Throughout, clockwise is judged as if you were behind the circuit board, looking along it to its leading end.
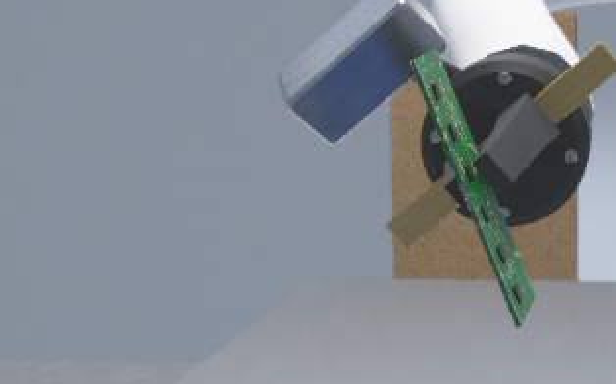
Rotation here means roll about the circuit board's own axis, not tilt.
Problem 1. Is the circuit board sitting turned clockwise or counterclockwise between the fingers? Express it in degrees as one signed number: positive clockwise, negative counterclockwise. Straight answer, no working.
-19
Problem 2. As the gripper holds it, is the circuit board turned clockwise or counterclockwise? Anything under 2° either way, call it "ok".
counterclockwise
